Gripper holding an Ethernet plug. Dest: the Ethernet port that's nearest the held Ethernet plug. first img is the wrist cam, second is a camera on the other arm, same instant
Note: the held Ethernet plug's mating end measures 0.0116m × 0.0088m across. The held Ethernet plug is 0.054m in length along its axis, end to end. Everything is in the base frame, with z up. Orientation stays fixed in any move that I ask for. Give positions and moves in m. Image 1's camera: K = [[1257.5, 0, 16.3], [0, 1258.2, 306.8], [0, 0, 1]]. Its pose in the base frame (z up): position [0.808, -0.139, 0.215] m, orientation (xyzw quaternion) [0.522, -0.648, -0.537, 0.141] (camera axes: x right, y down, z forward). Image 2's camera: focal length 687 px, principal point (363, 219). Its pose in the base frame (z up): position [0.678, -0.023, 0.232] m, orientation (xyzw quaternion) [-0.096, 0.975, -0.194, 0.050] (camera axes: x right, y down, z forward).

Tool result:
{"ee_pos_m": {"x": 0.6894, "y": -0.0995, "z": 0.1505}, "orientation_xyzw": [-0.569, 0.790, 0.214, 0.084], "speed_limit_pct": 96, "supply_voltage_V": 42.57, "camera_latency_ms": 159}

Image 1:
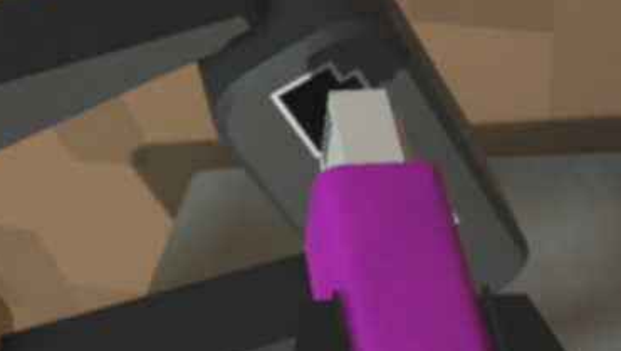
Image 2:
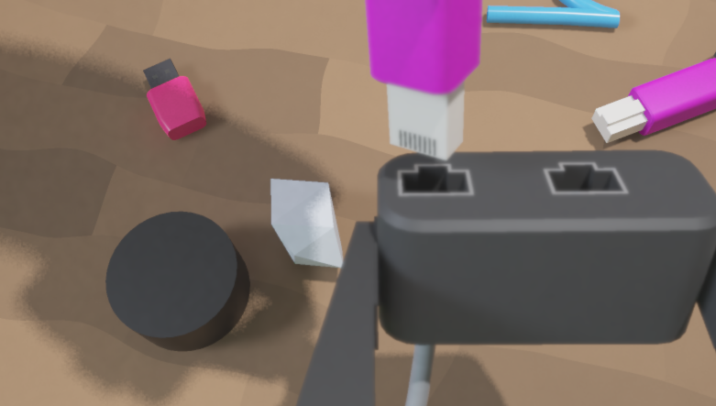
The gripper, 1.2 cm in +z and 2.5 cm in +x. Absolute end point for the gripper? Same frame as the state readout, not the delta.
{"x": 0.7144, "y": -0.0995, "z": 0.1625}

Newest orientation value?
[-0.569, 0.790, 0.214, 0.084]

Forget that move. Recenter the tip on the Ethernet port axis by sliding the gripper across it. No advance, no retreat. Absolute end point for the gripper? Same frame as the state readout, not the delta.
{"x": 0.6873, "y": -0.0974, "z": 0.1519}
